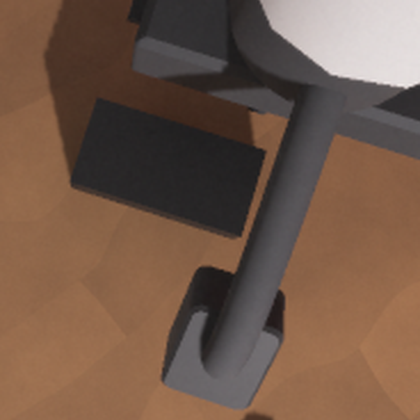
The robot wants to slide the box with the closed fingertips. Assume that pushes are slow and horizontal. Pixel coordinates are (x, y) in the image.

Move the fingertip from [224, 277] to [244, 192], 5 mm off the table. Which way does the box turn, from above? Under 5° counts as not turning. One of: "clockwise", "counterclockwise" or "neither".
counterclockwise
